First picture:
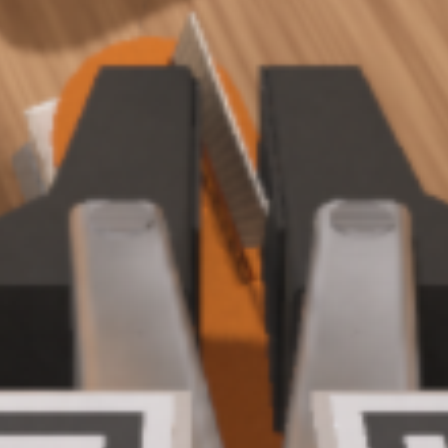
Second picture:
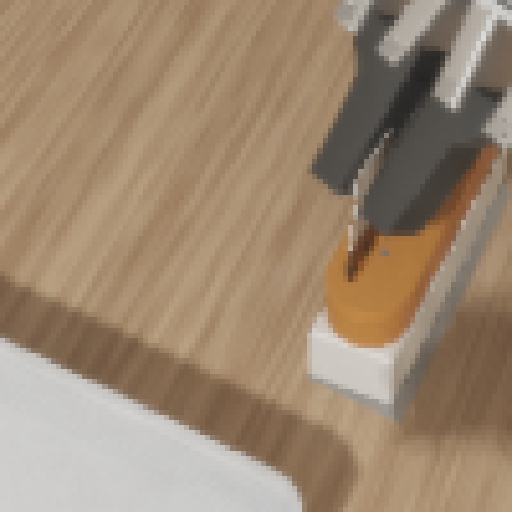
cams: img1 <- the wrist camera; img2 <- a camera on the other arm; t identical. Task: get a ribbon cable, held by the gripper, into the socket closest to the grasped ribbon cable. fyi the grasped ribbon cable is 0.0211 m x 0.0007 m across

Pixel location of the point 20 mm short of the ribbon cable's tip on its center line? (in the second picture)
(371,193)
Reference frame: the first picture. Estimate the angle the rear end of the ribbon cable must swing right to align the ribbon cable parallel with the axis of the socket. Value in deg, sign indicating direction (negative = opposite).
0
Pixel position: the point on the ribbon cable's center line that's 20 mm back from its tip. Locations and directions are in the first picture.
(218,140)
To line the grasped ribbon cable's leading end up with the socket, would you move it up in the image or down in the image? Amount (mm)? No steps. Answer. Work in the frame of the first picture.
down, 3 mm
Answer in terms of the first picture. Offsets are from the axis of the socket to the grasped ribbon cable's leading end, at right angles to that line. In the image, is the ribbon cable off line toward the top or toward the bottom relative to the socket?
Toward the top
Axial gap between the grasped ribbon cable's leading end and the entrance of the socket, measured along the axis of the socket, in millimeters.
1 mm
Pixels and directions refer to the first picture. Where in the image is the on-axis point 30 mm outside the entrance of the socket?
(236,120)
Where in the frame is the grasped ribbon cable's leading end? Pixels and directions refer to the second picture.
(363,252)
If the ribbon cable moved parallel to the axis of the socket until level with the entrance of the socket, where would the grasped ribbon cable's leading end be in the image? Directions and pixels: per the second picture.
(363,256)
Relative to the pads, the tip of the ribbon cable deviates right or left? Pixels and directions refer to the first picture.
left
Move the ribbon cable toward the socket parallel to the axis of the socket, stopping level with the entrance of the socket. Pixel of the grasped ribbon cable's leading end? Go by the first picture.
(200,160)
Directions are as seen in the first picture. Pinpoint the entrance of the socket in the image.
(208,186)
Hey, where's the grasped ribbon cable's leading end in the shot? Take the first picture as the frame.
(201,157)
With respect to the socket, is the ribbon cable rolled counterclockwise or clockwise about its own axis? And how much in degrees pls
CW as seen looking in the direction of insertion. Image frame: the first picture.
clockwise, 1°
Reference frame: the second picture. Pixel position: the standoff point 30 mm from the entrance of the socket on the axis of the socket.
(369,165)
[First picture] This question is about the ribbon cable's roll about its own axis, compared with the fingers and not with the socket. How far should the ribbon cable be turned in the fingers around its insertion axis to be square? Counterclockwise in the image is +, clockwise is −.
-21°
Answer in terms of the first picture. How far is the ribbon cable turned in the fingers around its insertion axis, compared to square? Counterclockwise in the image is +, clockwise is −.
21°
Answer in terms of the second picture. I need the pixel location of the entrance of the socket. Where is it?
(369,247)
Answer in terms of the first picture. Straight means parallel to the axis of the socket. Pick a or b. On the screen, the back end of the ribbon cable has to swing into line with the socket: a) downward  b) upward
b
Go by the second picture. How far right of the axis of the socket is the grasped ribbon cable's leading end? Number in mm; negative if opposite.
-1
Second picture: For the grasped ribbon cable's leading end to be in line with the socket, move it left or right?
right
